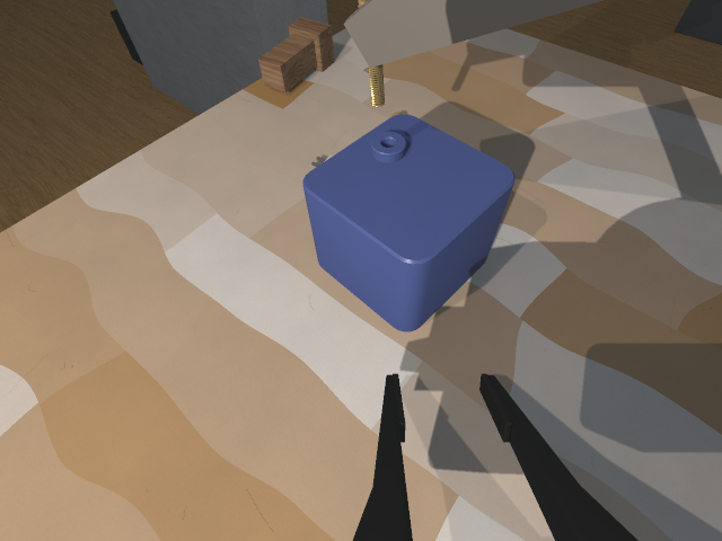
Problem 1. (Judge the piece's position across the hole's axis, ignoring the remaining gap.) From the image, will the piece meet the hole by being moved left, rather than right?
No

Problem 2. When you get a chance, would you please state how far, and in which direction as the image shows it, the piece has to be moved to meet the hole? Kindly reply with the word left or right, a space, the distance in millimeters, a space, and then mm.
right 4.1 mm

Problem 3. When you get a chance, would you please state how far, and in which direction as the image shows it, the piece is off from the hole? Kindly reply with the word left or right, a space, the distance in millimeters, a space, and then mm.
left 4.1 mm

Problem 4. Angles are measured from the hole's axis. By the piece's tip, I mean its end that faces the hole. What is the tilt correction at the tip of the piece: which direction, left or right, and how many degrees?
Left, 4°

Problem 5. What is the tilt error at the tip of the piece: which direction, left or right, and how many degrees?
Right, 4°
